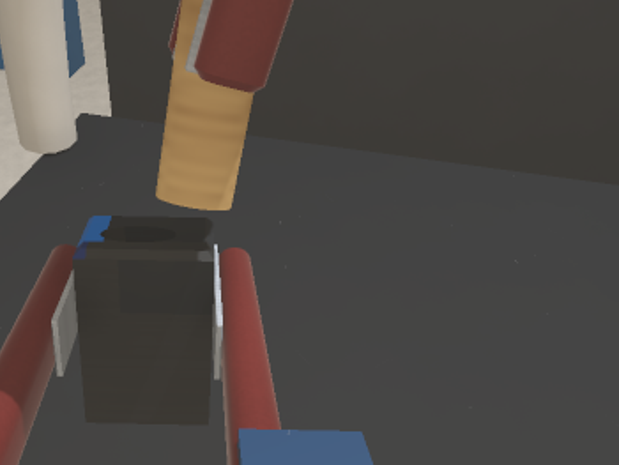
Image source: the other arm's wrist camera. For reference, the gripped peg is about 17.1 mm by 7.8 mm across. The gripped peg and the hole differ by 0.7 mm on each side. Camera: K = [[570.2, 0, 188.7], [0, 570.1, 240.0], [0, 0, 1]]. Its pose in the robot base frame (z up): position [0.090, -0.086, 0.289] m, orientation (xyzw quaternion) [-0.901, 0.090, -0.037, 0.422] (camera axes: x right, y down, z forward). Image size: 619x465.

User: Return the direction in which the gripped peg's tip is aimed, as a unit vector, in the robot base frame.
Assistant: [-0.20, -0.20, -0.96]

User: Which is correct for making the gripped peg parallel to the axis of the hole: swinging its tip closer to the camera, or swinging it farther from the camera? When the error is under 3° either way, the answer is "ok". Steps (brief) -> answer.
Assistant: If it were straight, the gripped peg would be seen about 68° from end-on
It's seen about 68° from end-on
Its rear end leans 68 - 68 = 0°
Answer: ok

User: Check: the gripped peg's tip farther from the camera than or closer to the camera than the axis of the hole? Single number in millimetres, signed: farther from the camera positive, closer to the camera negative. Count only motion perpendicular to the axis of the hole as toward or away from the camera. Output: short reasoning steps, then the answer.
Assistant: Tip at [193, 201], hole at [138, 234]
Gap along the axis ≈ 11.1 mm
Pushed straight in, it lands at [192, 245]
Its miss has a component of 12.0 px closer to the camera
Scale that way ≈ 1.81 px/mm
Offset = 12.0 / 1.81 = 6.6 mm
Answer: -6.6

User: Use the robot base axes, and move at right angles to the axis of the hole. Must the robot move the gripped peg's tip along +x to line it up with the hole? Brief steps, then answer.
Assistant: Move right ≈ -12.8 mm, along [0.99, -0.16, -0.03]
Move farther from the camera ≈ 6.6 mm, along [0.15, 0.96, -0.25]
x: -12.8 × 0.99 + 6.6 × 0.15 = -11.7 mm
Answer: No

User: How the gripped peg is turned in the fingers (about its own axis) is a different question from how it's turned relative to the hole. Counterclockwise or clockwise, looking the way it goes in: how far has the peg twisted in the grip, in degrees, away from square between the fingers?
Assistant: clockwise, 19 degrees

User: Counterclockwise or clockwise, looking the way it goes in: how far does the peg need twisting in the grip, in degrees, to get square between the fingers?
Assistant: counterclockwise, 19 degrees

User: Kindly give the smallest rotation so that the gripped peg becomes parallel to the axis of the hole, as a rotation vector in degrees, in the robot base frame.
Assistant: [-2, -7, 2]

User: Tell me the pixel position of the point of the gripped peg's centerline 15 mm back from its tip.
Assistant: [204, 136]

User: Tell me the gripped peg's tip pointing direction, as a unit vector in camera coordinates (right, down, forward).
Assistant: [-0.15, 0.89, 0.44]
